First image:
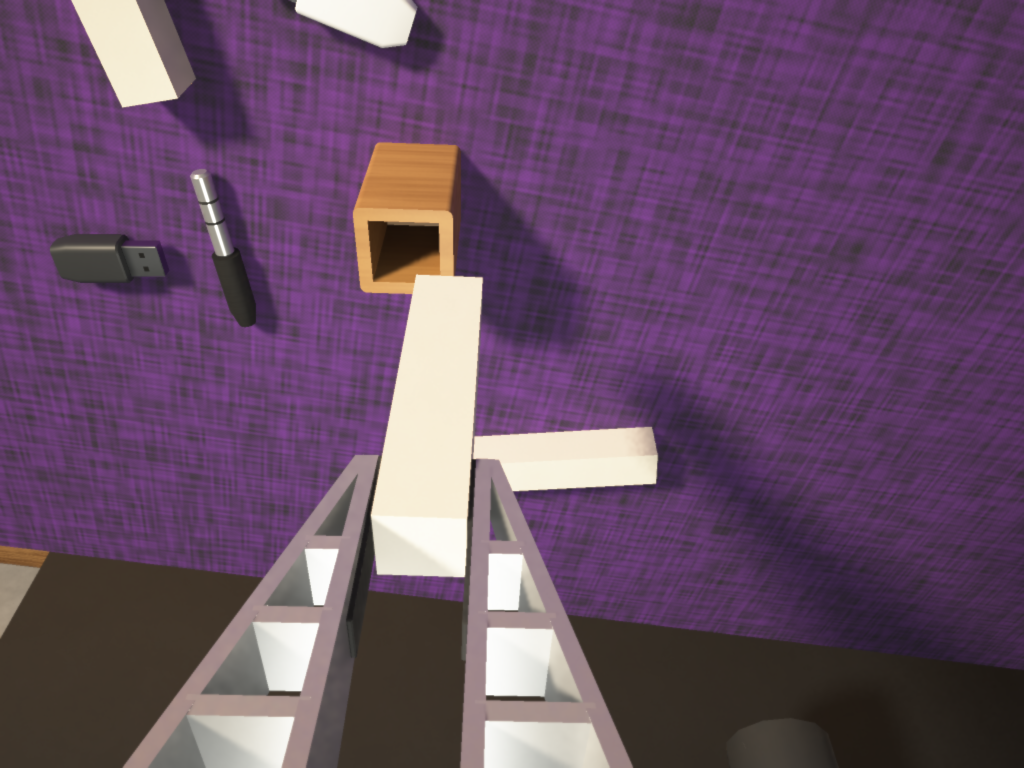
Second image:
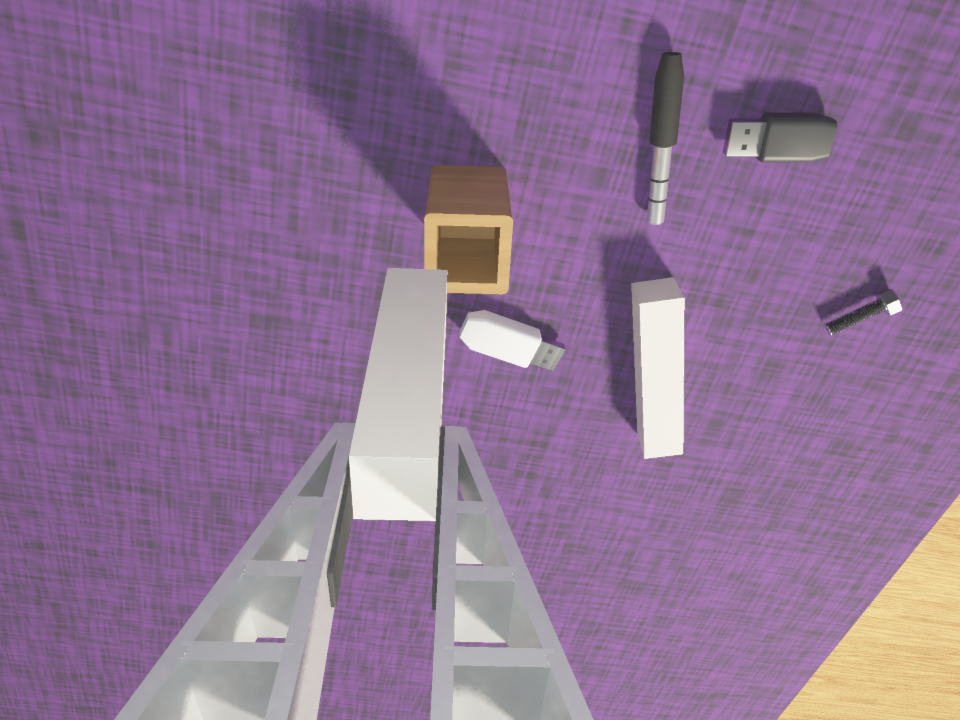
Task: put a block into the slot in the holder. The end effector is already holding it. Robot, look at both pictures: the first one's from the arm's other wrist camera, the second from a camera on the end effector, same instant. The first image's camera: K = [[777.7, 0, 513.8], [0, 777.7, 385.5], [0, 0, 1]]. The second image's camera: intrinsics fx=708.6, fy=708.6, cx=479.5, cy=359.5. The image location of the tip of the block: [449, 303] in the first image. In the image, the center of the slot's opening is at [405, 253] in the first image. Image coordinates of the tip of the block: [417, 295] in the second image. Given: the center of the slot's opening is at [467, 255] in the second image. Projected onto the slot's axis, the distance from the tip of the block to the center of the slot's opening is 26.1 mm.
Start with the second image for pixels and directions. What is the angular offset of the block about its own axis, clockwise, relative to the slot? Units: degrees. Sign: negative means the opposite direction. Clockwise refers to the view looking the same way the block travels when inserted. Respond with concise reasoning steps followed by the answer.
Across its tip, its midline runs from [388, 294] to [446, 296]
Matched to the slot, that would run from [388, 294] to [446, 295]
So it's rolled about 1° clockwise
Answer: 1

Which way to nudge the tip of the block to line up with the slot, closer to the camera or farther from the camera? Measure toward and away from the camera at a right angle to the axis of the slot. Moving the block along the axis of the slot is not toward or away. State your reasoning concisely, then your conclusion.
The second image: tip at [417, 295], slot at [467, 255]
The first image: tip at [449, 303], slot at [405, 253]
Let g be the gap along the axis, d the offset away from the second image's camera, and s the offset to the right in the second image
s ≈ -14.3 mm
In the second image it looks 11.6 mm out along the axis: 0.43 g + 0.9 d + 0.07 s = 11.6
In the first image it looks 10.1 mm out along the axis: 0.51 g - 0.85 d + 0.15 s = 10.1
Solving: g = 26.4 mm, d = 1.4 mm
Answer: Closer

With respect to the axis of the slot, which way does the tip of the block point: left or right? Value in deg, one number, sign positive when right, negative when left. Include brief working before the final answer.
Tip at [417, 295]
50 mm back along its center line: [405, 399]
If it were straight, that would be at [403, 399]
The difference has a component of 1.3 px right
At about 4.35 px/mm, that's 1.3 / 4.35 = 0.3 mm
Its rear end leans asin(0.3 / 50) = 0° that way
Answer: 0

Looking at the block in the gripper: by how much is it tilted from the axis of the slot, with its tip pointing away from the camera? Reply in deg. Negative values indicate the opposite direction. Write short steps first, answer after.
If it were straight, the block would be seen about 29° from end-on
It's seen about 29° from end-on
Its rear end leans 29 - 29 = 0°
Answer: 0
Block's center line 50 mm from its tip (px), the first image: [433, 435]
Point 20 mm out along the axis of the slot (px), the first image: [397, 291]
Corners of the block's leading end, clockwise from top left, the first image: [416, 274], [482, 277], [481, 331], [418, 328]
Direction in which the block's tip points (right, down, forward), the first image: [0.00, -0.64, 0.77]
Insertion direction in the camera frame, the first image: [0.00, -0.64, 0.77]
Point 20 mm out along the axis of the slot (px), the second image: [467, 284]
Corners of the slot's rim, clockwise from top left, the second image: [436, 225], [500, 227], [497, 283], [436, 282]
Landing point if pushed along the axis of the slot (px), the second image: [422, 255]
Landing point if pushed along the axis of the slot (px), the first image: [455, 252]

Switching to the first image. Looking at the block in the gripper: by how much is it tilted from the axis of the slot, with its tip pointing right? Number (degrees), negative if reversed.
0

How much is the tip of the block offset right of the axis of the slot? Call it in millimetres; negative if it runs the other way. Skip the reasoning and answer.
14.1
